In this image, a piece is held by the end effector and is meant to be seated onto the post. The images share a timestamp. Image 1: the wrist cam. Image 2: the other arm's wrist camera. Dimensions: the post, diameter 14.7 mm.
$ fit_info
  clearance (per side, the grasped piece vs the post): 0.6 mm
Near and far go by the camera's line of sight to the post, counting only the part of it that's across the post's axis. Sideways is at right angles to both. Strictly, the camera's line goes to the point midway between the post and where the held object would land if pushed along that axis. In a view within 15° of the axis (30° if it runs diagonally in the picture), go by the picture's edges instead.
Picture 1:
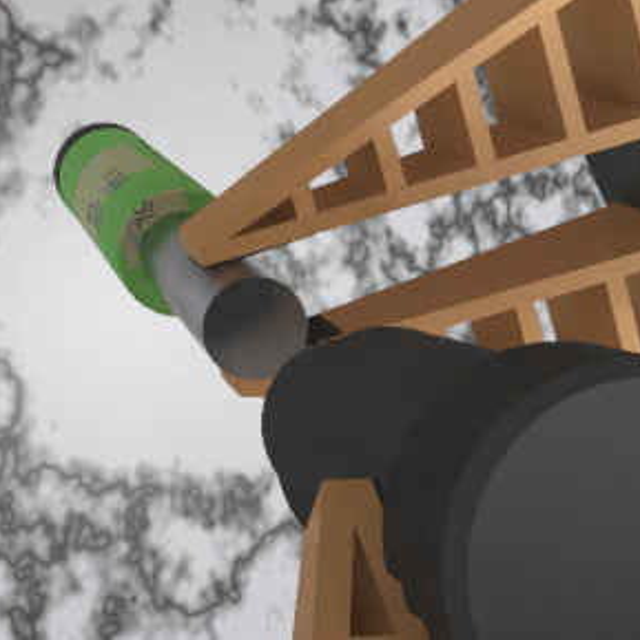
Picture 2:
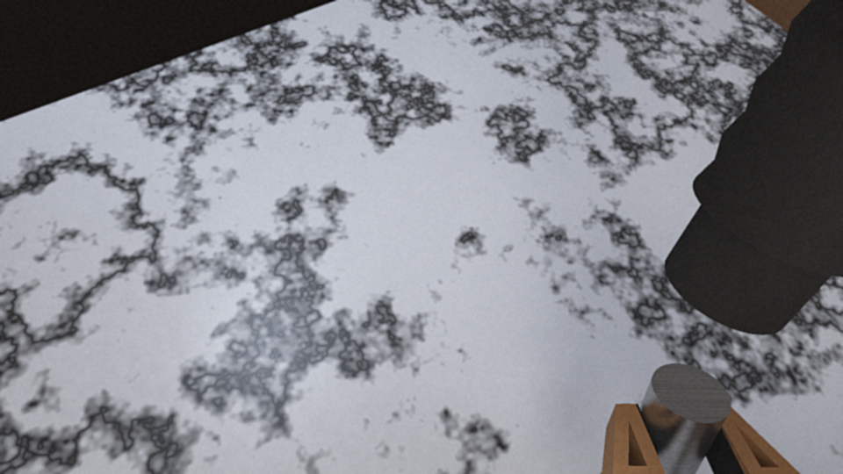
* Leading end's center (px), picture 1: (344, 424)
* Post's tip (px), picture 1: (255, 328)
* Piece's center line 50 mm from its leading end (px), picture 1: (556, 528)
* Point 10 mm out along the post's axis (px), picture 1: (276, 351)
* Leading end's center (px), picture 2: (722, 289)
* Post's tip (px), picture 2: (690, 391)
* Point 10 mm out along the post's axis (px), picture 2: (706, 356)
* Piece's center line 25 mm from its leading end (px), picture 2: (821, 161)
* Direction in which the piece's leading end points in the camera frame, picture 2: [-0.21, 0.77, 0.60]
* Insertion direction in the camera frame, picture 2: [-0.02, 0.82, 0.57]
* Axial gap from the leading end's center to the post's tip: 27.8 mm
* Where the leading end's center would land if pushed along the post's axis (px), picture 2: (674, 398)
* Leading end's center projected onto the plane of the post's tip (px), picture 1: (274, 351)
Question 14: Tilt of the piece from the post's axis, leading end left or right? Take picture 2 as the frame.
Left
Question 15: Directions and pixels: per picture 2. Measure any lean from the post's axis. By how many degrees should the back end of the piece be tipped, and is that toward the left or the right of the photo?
10°, toward the left.
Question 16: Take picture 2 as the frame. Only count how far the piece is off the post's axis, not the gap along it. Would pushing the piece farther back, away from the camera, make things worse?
No
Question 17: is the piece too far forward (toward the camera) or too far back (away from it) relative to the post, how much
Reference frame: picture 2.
too far forward, 3.8 mm
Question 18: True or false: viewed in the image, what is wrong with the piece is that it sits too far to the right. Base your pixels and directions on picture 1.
True
